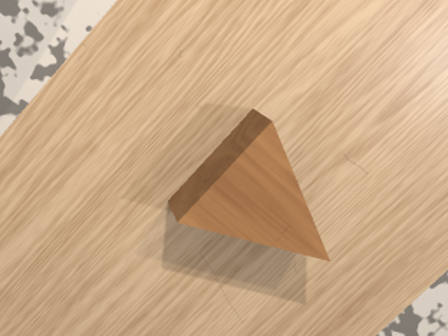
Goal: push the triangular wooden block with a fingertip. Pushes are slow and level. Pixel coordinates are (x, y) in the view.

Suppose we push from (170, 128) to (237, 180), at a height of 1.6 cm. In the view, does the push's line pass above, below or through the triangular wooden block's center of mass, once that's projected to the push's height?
Through it

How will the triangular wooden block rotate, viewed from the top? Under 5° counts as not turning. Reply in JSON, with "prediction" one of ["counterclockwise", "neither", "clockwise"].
{"prediction": "neither"}
